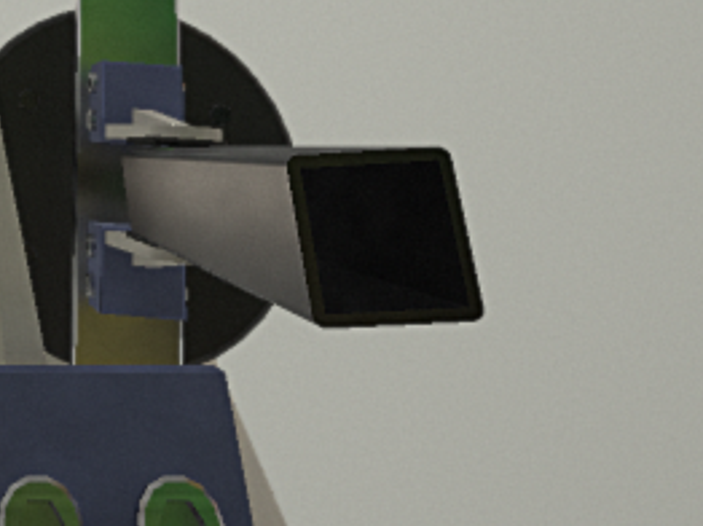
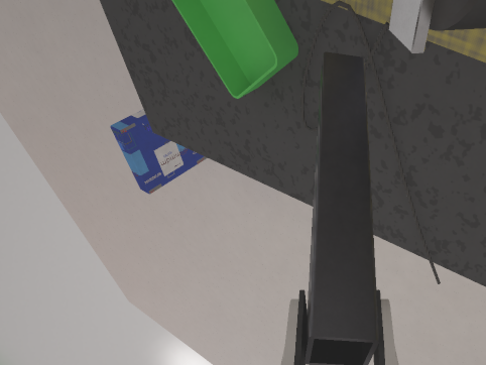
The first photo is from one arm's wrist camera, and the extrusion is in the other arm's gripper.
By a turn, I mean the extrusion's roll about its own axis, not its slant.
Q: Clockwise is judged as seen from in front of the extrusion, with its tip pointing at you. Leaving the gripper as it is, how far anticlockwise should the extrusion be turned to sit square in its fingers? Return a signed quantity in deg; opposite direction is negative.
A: -8
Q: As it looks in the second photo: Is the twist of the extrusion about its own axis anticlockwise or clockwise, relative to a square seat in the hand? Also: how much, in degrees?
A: 8° clockwise
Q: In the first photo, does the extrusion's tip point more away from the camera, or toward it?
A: toward
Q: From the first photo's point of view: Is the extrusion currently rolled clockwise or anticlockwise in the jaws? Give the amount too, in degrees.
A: 8° anticlockwise
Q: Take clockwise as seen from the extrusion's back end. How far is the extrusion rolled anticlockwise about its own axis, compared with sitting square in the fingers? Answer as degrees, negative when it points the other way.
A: -8
